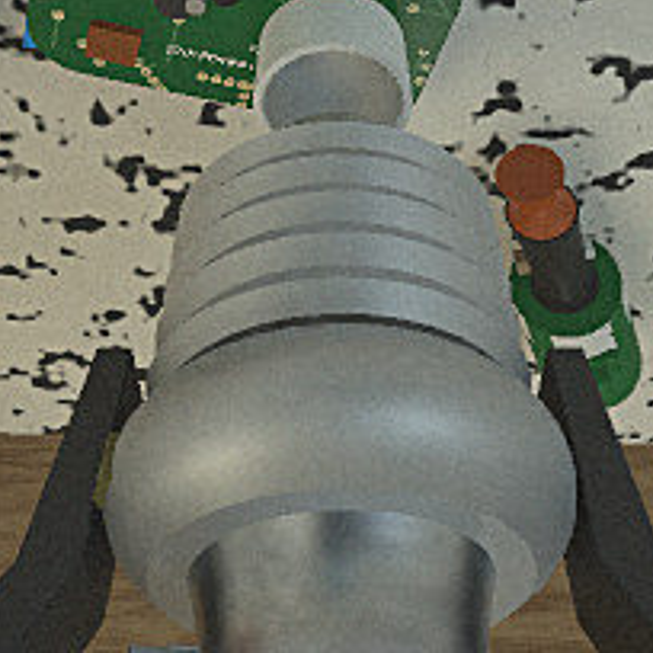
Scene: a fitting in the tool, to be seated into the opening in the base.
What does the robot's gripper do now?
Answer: It's lined up and straight, so guide it straight in.

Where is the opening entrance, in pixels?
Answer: [332, 106]

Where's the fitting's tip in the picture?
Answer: [335, 160]

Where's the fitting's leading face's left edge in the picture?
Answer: [269, 161]

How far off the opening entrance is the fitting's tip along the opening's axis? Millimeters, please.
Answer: 11 mm

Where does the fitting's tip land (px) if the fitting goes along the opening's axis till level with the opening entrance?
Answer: [334, 107]
